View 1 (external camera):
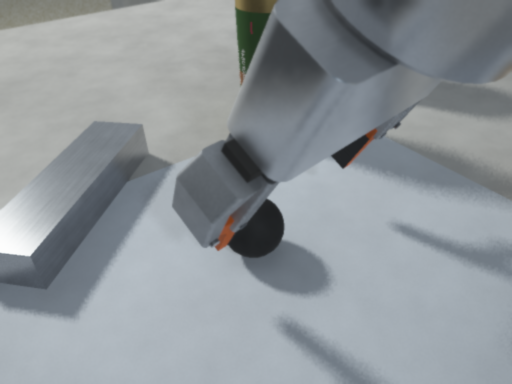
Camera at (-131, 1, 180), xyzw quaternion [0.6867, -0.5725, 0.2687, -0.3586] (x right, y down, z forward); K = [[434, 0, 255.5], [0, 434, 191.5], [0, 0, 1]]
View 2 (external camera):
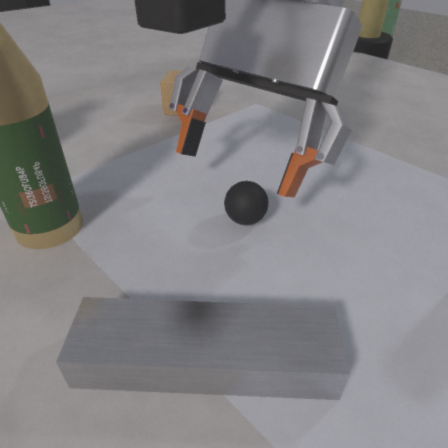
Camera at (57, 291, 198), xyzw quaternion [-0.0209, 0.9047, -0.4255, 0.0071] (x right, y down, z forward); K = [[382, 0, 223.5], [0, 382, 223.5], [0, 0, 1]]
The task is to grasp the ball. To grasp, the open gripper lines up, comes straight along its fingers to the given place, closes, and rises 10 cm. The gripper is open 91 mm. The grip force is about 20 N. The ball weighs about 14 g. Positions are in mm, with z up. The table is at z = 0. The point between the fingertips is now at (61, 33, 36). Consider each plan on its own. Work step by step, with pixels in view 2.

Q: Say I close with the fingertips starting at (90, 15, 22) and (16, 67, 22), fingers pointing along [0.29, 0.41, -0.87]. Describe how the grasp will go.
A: Open fingertips: (197, 175) and (290, 216)
Their height above the table: 22 mm
Way in: clear.
The fingers overlap it by 13 mm from their tips.
Width at the pads: 33 mm
Once gripped, the pads press on it about 15° from head-on.
Weight: about 14 g
Center of mass: (246, 203)
The pads can hold that.
Answer: It's held firmly, and lifts cleanly.

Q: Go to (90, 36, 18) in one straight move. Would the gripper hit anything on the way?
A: Path of the gripper's tip: (232, 173) to (195, 193)
Height above the table: 36 mm to 18 mm
After 17 mm, a finger hits the ball at (265, 203).
Answer: Yes.

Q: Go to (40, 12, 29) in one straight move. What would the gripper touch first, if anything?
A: Path of the gripper's tip: (232, 173) to (257, 168)
Height above the table: 36 mm to 29 mm
Nothing is in the way.
Answer: Nothing

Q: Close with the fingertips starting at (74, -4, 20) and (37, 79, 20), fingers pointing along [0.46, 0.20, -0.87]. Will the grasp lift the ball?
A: Open fingertips: (217, 166) and (262, 228)
Their height above the table: 20 mm
Way in: clear.
The fingers overlap it by 17 mm from their tips.
Width at the pads: 35 mm
Once gripped, the pads press on it head-on.
Weight: about 14 g
Center of mass: (246, 203)
The pads can hold that.
Answer: Yes

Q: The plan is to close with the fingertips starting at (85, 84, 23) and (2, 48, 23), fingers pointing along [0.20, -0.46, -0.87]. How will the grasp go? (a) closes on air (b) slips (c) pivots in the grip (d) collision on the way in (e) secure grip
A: Open fingertips: (195, 226) and (307, 200)
Their height above the table: 23 mm
Way in: clear.
The fingers overlap it by 2 mm from their tips.
They meet a corner or a slope.
That's too steep for friction to hold.
Answer: b

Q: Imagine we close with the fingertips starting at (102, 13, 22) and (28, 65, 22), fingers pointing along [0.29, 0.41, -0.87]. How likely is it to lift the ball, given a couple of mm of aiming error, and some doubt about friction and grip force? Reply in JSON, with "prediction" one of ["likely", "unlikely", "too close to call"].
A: Open fingertips: (183, 173) and (274, 214)
Their height above the table: 22 mm
Way in: clear.
The fingers overlap it by 15 mm from their tips.
Width at the pads: 34 mm
Once gripped, the pads press on it about 15° from head-on.
Weight: about 14 g
Center of mass: (246, 203)
The pads can hold that.
Answer: {"prediction": "likely"}
